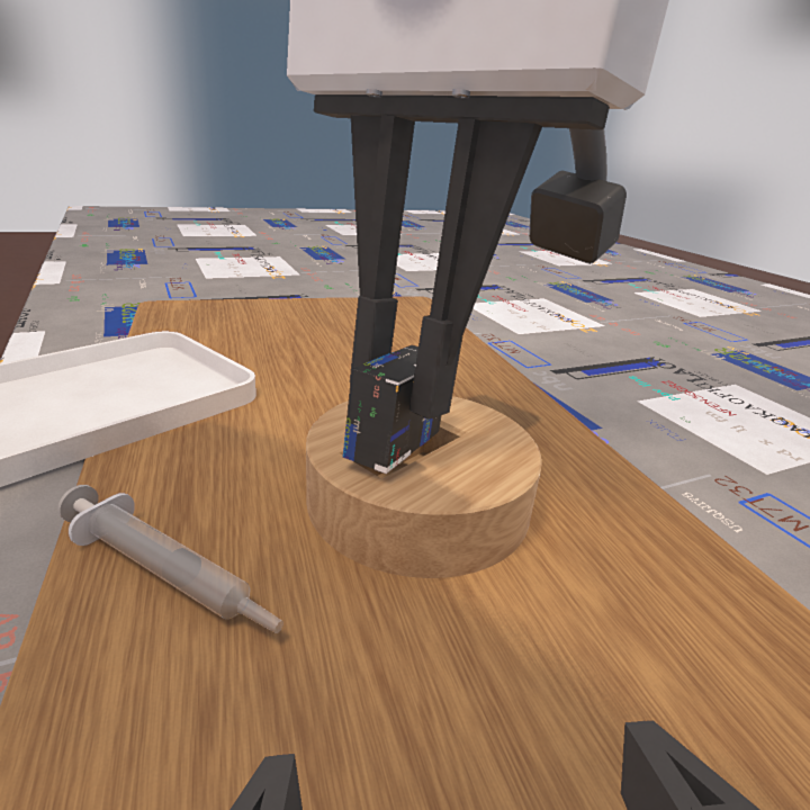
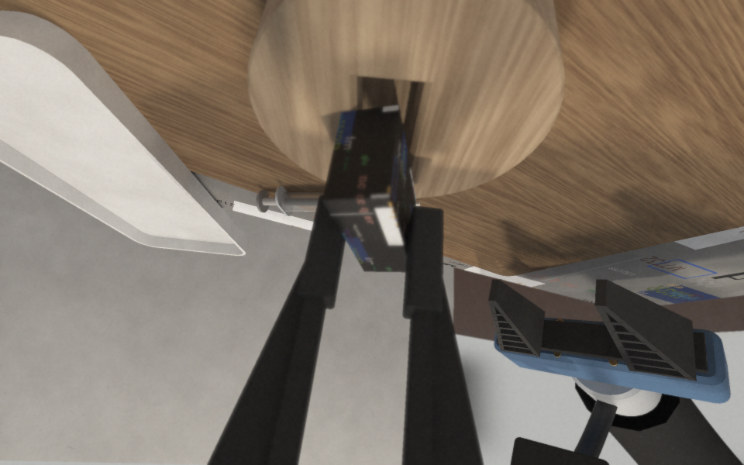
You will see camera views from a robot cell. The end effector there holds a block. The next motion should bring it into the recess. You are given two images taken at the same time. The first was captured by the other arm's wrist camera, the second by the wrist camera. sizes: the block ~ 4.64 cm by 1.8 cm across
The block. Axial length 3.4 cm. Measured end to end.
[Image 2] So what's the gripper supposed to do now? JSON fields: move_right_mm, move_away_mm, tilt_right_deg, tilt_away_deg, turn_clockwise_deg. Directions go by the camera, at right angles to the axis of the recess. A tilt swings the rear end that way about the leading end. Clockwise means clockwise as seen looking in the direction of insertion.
{"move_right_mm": -0.6, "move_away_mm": -8.1, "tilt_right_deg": 1, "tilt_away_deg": 6, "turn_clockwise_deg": 15}
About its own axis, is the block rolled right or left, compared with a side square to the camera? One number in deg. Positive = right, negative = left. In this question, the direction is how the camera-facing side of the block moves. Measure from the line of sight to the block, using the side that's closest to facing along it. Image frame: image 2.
-16
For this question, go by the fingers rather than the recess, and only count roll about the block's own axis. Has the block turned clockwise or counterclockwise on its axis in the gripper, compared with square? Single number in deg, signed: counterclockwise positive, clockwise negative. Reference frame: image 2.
+15
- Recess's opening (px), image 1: (406, 442)
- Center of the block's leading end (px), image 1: (394, 443)
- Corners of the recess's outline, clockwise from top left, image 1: (346, 453), (426, 416), (461, 432), (381, 474)
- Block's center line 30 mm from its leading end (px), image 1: (404, 370)
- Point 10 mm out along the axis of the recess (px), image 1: (408, 420)
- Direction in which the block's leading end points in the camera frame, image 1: [-0.13, 0.92, 0.36]
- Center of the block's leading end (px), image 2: (384, 160)
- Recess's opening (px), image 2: (384, 139)
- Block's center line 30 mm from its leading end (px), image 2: (375, 232)
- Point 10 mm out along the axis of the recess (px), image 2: (381, 163)
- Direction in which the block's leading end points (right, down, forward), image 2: [0.12, -0.87, 0.47]
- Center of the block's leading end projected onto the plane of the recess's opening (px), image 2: (384, 153)
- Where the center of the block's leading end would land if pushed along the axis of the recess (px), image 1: (393, 449)
